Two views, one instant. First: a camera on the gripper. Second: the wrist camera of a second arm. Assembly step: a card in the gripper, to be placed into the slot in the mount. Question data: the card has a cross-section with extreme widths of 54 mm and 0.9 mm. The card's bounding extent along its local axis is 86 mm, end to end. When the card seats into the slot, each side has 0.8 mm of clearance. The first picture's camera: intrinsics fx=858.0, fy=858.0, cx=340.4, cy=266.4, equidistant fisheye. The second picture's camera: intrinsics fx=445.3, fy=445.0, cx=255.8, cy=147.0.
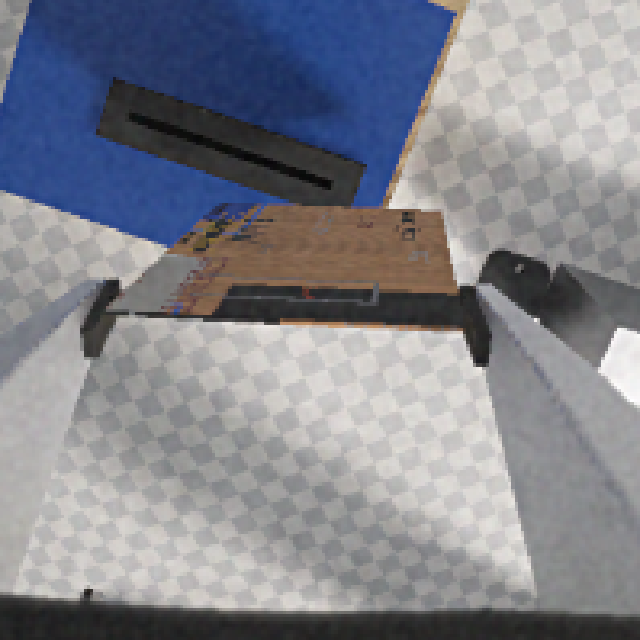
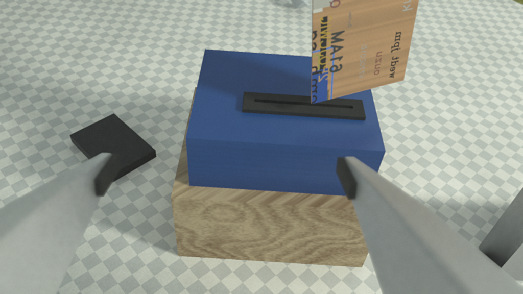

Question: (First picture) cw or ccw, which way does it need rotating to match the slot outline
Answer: cw

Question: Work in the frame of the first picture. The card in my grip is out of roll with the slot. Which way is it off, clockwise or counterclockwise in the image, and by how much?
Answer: Counterclockwise, by 19.1°.

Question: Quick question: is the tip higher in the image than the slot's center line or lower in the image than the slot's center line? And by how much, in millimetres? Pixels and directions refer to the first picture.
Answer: 12.2 mm lower

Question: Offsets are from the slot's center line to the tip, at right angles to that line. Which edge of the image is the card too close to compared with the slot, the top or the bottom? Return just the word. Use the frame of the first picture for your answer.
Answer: bottom

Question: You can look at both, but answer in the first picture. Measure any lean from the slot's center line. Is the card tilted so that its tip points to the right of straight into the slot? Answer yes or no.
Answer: yes

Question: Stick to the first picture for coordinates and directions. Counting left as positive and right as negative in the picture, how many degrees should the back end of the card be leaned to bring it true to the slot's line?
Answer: -6.9°

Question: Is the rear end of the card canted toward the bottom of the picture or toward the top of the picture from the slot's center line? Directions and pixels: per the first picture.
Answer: up

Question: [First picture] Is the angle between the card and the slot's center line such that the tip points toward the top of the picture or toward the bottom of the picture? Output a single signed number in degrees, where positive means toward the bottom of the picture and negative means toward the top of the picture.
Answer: 3.1

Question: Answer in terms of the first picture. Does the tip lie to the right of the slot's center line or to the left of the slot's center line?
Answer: right

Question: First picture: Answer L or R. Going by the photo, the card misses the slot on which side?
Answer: R
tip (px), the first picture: [329, 207]
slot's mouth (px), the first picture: [229, 150]
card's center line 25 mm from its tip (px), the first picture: [319, 230]
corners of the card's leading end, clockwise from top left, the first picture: [226, 202], [435, 210], [435, 213], [226, 205]
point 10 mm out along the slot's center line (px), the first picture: [226, 157]
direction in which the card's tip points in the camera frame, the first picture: [0.07, -0.26, 0.96]
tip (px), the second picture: [358, 91]
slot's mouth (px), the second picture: [303, 103]
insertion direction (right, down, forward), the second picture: [-0.06, 0.71, 0.71]
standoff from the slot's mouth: 12.9 mm
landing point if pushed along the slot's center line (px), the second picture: [353, 110]
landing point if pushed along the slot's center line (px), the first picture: [328, 195]

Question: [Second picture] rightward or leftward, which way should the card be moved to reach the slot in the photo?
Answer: leftward

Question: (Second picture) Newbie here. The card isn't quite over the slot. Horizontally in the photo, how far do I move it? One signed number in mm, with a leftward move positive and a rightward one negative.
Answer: +27.5 mm
